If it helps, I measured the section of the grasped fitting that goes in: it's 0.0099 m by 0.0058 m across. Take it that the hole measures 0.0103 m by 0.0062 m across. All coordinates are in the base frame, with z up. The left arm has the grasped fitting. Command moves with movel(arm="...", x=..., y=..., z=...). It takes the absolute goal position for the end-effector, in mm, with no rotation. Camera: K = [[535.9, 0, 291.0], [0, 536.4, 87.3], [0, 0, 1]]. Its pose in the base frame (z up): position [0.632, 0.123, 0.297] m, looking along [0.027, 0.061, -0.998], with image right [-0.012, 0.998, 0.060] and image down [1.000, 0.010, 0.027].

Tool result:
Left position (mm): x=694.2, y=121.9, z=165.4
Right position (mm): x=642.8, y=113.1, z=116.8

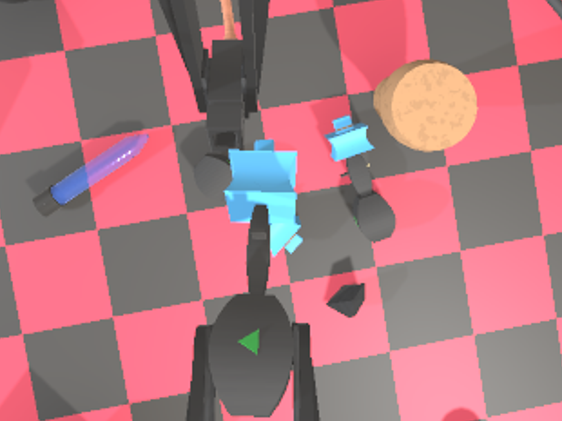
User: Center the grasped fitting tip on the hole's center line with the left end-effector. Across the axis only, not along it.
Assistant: movel(arm="left", x=694.1, y=110.0, z=165.5)
